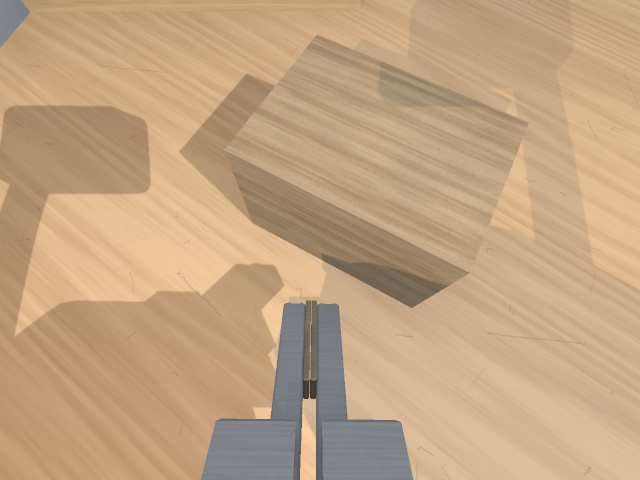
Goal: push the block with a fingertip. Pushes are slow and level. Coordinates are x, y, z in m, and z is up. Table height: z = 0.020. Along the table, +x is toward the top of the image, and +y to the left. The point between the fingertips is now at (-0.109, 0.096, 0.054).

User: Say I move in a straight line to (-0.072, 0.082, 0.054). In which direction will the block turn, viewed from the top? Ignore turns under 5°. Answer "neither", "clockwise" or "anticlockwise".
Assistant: neither

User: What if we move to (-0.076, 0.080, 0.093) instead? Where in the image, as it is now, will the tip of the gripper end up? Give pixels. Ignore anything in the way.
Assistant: (371, 164)

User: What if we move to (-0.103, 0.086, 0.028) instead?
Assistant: (334, 306)
